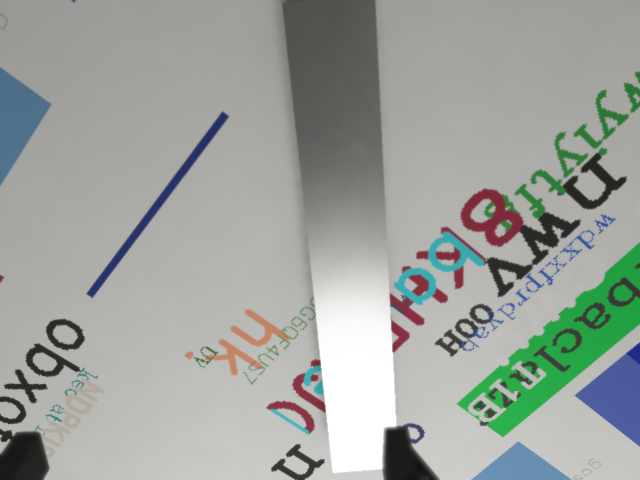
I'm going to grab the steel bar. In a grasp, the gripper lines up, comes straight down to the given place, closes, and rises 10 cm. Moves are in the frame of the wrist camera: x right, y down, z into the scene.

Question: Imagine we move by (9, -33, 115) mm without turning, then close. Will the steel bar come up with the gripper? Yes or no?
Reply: No
